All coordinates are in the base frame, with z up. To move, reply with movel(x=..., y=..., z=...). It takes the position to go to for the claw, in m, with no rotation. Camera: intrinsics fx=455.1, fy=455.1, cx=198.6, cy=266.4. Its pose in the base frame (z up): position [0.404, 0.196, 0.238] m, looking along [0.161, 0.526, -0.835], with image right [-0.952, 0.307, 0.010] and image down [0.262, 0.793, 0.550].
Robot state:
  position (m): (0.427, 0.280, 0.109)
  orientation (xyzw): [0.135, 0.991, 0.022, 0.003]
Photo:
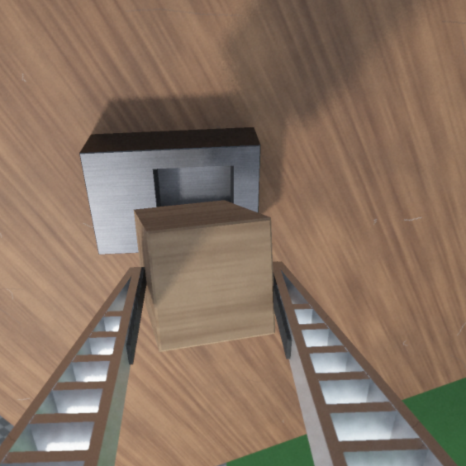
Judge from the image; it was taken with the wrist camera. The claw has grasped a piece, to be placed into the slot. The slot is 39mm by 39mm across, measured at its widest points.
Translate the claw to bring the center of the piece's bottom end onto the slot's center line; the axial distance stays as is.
movel(x=0.423, y=0.283, z=0.109)
